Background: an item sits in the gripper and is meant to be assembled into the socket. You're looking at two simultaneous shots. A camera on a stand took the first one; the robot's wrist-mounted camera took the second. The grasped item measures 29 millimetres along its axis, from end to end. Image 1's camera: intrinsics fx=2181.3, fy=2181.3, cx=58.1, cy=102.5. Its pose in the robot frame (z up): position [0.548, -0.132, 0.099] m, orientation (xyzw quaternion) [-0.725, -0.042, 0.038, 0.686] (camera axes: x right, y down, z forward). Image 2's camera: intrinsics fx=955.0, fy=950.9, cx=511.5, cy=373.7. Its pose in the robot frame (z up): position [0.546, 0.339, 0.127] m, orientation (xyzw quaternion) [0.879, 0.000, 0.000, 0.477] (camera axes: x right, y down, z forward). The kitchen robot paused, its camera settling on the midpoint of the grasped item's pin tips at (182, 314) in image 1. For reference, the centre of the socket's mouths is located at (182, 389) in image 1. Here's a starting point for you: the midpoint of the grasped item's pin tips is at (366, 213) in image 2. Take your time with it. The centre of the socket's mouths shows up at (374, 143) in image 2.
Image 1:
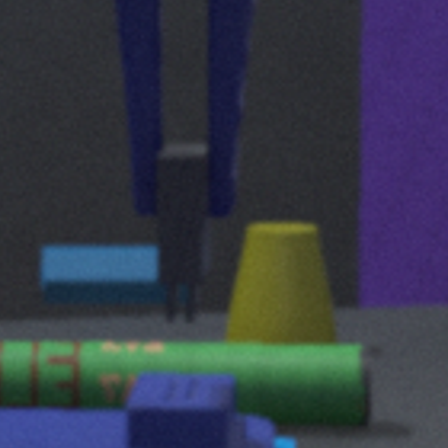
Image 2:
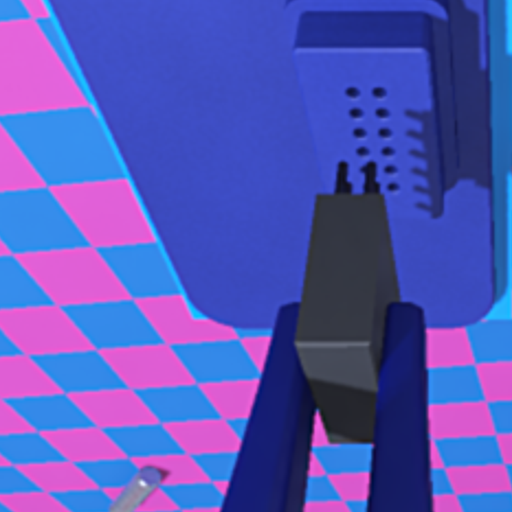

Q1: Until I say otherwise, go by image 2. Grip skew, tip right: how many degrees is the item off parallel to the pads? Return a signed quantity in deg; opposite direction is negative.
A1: 0
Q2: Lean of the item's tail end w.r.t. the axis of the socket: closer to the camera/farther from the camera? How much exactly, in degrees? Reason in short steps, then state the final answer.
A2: Tip at (366, 213)
20 mm back along its center line: (353, 338)
If it were straight, that would be at (352, 338)
The difference has a component of 0.2 px closer to the camera
At about 4.74 px/mm, that's 0.2 / 4.74 = 0.0 mm
Its tail end leans asin(0.0 / 20) = 0° that way
Answer: 0°
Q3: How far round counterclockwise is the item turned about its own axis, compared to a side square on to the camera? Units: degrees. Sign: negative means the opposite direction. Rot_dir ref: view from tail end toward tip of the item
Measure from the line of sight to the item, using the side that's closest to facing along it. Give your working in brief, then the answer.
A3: Across its tip, its midline runs from (347, 213) to (385, 213)
Square to the camera, that would run from (347, 211) to (385, 216)
So it's rolled about 11° counterclockwise
Answer: 11
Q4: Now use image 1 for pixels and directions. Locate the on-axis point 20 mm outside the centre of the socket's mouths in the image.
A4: (182, 275)
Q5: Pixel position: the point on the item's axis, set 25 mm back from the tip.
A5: (184, 171)
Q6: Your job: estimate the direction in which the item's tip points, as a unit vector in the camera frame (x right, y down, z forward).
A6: [-0.01, 1.00, 0.06]
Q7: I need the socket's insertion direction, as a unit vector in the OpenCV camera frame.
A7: [0.00, 1.00, 0.06]
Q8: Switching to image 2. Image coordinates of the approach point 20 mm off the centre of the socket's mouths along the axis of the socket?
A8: (362, 254)
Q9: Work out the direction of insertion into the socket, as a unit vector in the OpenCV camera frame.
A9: [0.00, -0.84, 0.55]
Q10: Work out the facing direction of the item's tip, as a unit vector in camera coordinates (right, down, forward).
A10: [-0.01, -0.84, 0.55]
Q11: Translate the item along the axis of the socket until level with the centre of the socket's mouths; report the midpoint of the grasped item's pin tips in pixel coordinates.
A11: (374, 143)
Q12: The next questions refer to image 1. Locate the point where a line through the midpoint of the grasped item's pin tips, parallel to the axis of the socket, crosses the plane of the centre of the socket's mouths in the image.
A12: (182, 389)
